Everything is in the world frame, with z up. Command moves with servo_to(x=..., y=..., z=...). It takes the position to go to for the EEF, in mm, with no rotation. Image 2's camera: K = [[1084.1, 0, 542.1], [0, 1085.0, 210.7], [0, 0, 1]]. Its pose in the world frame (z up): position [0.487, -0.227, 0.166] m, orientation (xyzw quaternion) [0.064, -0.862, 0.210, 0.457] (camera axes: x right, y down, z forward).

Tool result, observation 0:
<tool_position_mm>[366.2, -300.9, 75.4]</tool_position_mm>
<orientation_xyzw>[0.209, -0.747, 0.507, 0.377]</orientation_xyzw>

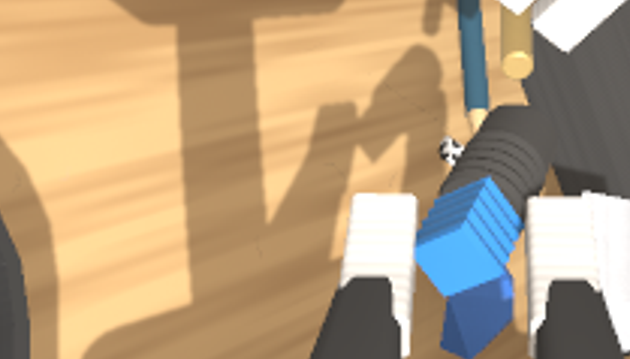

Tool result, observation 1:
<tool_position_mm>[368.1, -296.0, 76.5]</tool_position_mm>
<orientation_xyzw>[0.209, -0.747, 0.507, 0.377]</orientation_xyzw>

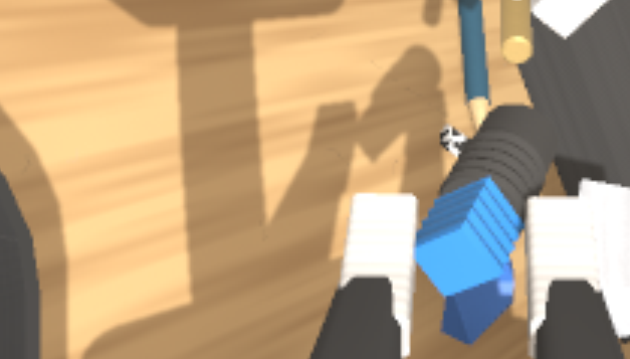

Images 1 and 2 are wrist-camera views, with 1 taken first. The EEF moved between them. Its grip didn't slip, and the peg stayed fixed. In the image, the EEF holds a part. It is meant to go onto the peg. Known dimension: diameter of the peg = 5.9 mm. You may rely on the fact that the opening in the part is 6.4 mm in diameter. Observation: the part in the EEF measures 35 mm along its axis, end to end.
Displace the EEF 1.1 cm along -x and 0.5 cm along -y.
servo_to(x=357.1, y=-301.0, z=76.5)

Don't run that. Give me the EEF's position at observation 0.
[366.2, -300.9, 75.4]

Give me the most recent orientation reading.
[0.209, -0.747, 0.507, 0.377]
